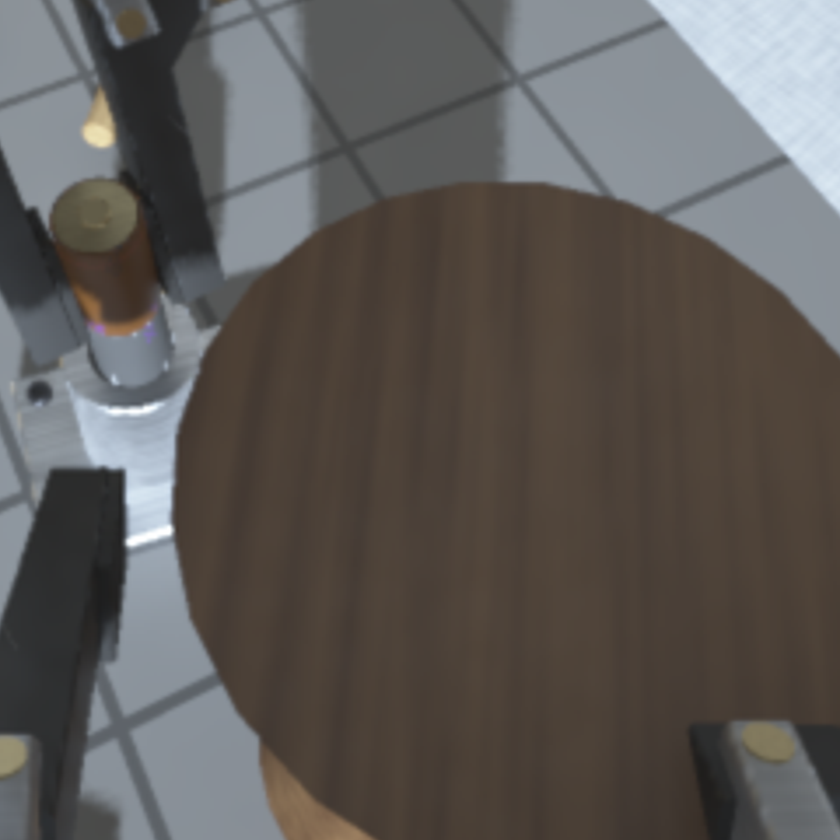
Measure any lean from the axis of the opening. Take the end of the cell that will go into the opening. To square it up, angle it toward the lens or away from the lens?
Toward the lens
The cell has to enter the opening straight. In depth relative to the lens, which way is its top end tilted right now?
Toward the lens
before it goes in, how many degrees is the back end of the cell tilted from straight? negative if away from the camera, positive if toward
+3°
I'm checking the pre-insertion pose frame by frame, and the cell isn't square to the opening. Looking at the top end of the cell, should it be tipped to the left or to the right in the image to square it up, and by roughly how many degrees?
To the right, about 2°
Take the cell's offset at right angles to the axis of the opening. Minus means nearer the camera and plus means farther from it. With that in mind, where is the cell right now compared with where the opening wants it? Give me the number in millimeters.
-2.5 mm
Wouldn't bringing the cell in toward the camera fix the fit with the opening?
No
